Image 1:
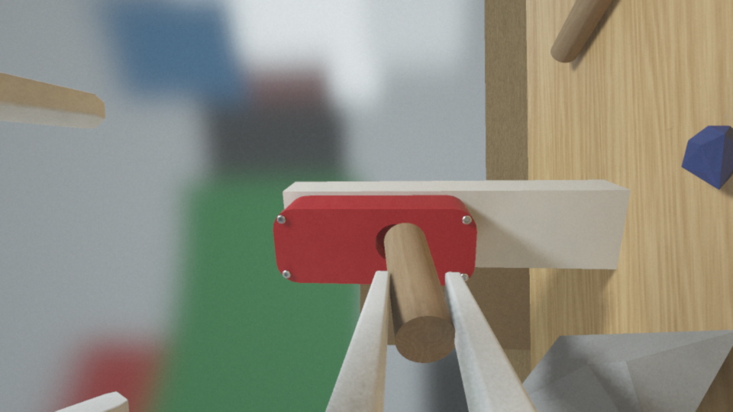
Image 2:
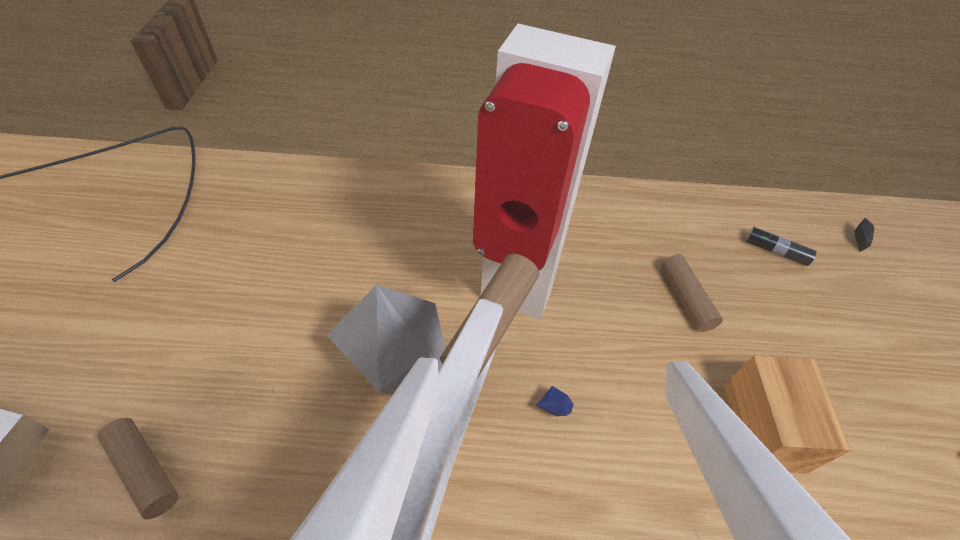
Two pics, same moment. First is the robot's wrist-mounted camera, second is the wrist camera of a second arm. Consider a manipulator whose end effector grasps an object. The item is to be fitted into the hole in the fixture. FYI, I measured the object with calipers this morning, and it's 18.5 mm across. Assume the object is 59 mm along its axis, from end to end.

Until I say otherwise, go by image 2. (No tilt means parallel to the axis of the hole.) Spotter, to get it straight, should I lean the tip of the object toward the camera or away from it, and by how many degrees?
Away from the camera, 7°
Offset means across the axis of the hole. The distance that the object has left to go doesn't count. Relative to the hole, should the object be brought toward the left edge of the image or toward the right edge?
It should be brought toward the left edge.
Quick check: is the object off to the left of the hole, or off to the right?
It's off to the right.
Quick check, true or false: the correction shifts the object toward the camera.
True
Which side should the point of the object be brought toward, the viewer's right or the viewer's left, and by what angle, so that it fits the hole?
The viewer's left, 7°
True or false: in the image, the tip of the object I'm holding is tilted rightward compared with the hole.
True
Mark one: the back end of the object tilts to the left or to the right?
left
